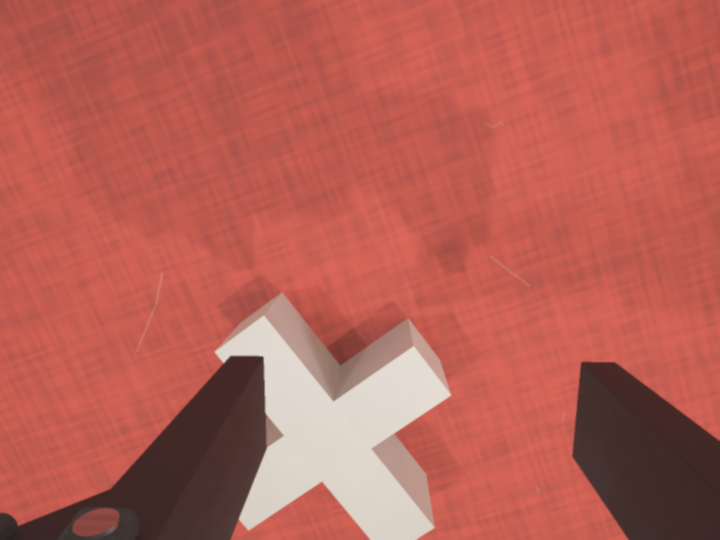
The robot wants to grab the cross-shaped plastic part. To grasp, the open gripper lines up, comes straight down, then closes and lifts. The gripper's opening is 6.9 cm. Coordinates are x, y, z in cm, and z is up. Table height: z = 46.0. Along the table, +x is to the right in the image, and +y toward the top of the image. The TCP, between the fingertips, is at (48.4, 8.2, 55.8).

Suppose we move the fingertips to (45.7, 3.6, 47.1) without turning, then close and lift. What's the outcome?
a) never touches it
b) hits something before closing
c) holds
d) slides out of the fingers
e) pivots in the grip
c

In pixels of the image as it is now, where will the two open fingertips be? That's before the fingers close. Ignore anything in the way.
(248, 410) and (417, 414)

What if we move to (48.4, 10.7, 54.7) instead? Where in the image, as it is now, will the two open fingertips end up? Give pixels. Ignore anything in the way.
(271, 283) and (566, 287)

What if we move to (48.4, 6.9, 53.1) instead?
(287, 402) and (536, 407)
